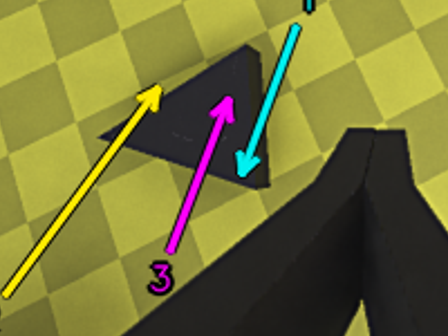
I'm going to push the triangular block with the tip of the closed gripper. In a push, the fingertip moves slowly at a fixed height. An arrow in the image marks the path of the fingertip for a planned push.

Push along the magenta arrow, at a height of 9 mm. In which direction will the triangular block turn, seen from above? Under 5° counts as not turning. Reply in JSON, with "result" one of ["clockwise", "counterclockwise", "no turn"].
{"result": "counterclockwise"}
